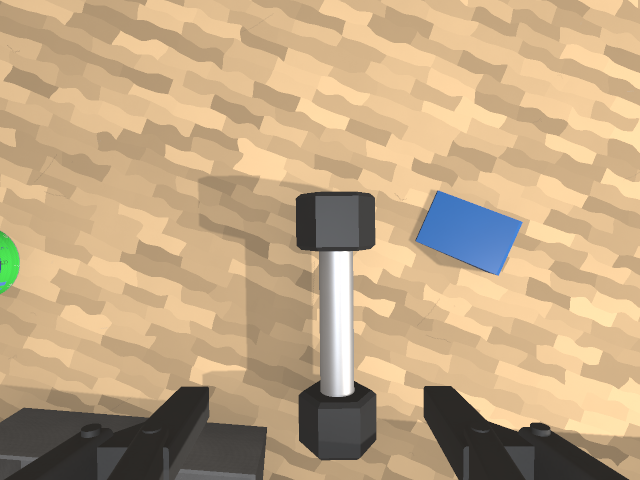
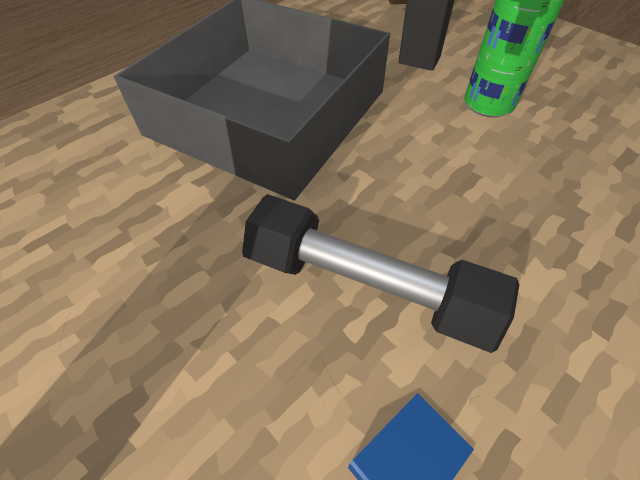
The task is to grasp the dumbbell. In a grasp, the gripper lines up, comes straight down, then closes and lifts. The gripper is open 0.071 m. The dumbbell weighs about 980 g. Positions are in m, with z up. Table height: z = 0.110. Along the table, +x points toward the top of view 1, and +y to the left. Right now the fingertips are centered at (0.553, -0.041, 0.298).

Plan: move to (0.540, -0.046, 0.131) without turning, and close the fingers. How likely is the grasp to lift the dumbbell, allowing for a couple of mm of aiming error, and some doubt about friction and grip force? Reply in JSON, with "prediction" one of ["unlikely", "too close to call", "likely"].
{"prediction": "likely"}

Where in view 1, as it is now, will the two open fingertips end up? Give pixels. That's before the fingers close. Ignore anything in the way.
(273, 325) and (373, 325)

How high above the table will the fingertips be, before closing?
0.021 m
